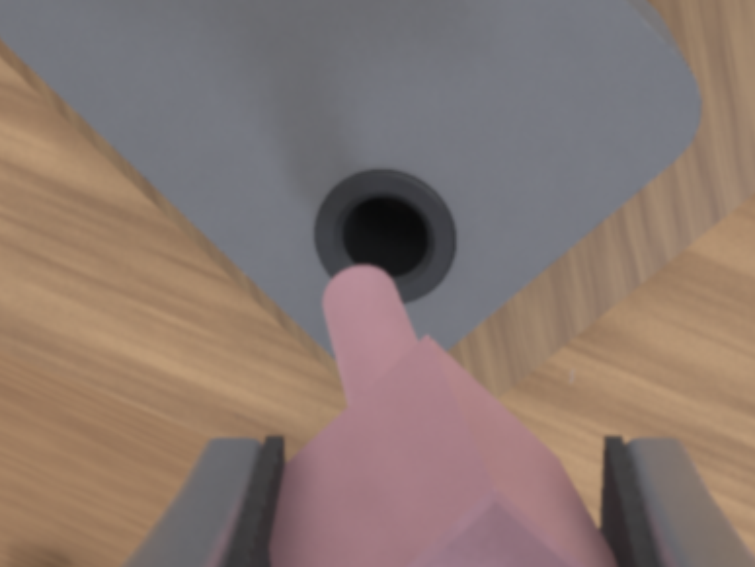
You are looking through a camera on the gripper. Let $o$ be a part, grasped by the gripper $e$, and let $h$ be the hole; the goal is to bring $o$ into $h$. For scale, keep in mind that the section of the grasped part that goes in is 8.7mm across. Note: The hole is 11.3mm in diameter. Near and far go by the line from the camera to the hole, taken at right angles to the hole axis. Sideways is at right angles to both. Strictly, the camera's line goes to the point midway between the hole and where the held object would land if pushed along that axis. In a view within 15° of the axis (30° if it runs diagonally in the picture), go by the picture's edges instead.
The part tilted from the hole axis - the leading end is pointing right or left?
Left

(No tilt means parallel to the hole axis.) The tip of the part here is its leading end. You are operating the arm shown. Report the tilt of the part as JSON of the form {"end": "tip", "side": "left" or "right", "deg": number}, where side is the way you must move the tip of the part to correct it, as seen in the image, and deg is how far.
{"end": "tip", "side": "right", "deg": 19}

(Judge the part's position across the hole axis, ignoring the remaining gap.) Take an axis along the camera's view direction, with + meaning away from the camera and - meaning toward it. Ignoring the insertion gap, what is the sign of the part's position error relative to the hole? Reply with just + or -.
+

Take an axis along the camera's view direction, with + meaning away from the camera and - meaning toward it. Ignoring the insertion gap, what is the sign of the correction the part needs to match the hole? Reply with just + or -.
-

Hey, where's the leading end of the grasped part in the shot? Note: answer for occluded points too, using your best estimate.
(359, 297)

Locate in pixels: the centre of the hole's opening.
(383, 240)

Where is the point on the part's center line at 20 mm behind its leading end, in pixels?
(389, 389)

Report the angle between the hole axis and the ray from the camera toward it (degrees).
25

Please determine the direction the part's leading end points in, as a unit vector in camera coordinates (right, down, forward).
[-0.24, -0.27, 0.93]

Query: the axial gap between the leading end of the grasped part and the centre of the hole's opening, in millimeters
11

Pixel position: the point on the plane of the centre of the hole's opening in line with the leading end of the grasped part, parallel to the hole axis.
(377, 258)

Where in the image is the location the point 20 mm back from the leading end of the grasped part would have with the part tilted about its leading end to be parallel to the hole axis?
(316, 388)
